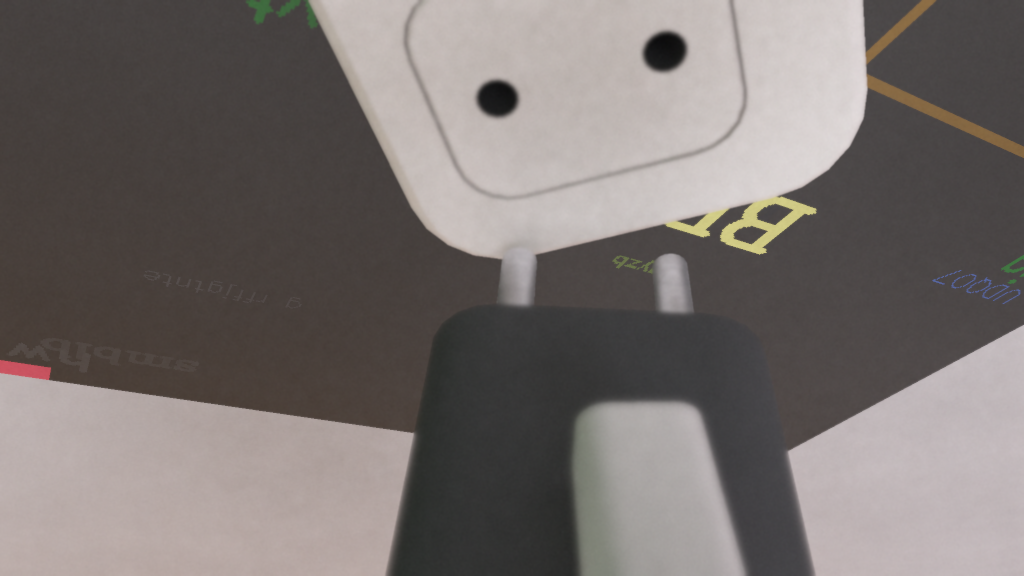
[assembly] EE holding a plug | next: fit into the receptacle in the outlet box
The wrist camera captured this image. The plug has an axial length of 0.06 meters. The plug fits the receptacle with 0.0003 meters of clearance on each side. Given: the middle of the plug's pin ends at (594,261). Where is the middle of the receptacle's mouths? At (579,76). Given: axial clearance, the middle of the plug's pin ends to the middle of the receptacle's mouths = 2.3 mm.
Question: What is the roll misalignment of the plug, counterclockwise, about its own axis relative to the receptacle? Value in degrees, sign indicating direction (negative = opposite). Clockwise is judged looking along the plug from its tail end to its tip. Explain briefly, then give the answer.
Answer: Across its tip, its midline runs from (503,257) to (685,265)
Matched to the receptacle, that would run from (508,279) to (685,243)
So it's rolled about 18° clockwise
Answer: -18

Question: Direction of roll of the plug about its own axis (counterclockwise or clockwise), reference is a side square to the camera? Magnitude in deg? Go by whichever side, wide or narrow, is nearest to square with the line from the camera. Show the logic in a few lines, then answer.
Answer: Across its tip, its midline runs from (503,257) to (685,265)
Square to the camera, that would run from (503,262) to (686,260)
So it's rolled about 4° clockwise
Answer: Clockwise, 4°

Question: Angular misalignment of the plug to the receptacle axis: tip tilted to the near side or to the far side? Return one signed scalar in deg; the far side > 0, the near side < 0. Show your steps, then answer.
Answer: If it were straight, the plug would be seen about 40° from end-on
It's seen about 39° from end-on
Its tail end leans 40 - 39 = 1° to the near side, so its tip points to the far side
Answer: 1

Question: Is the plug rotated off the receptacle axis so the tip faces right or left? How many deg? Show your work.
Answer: Tip at (594,261)
20 mm back along its center line: (595,376)
If it were straight, that would be at (604,378)
The difference has a component of 8.7 px left
At about 9.17 px/mm, that's 8.7 / 9.17 = 0.9 mm
Its tail end leans asin(0.9 / 20) = 3° that way, so its tip points right
Answer: Right, 3°

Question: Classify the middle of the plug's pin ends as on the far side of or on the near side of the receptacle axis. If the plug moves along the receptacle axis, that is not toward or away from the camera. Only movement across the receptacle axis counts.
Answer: Far side

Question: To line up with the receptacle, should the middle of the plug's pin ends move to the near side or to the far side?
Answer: Near side
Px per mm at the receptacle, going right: 9.1
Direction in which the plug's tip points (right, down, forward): [0.06, -0.65, 0.76]
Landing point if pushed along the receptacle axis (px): (593,250)
